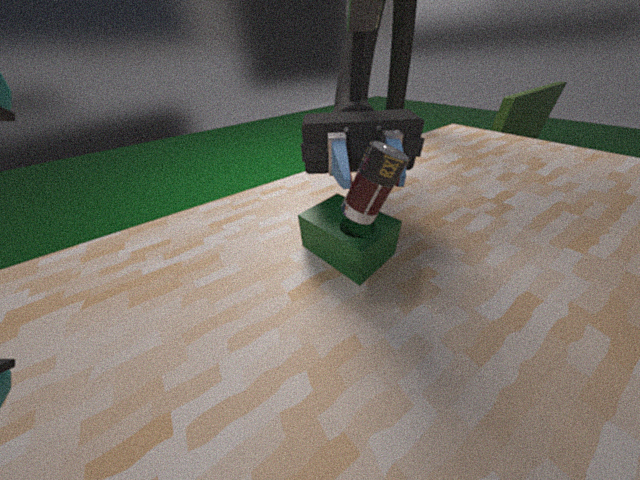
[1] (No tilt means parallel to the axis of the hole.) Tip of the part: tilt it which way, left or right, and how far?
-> 22° to the right
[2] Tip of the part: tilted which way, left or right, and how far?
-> 22° to the left
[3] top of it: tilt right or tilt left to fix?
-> left
